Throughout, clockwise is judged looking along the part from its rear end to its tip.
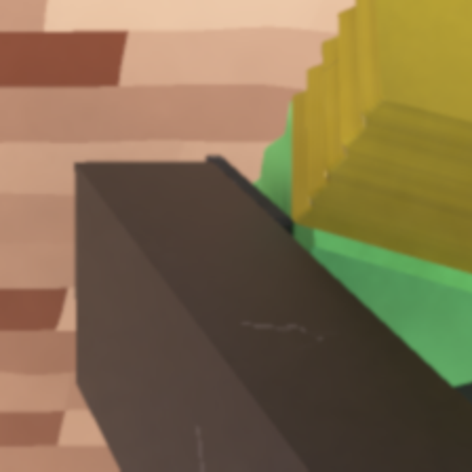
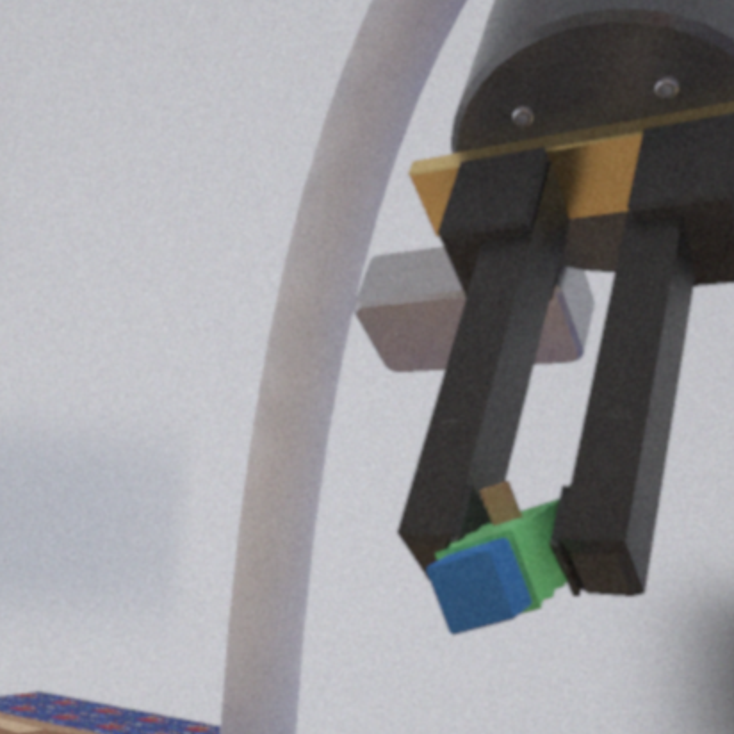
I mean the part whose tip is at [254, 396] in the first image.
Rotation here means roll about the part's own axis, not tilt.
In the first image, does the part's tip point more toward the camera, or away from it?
away
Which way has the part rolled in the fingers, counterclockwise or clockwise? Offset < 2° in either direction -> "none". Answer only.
clockwise
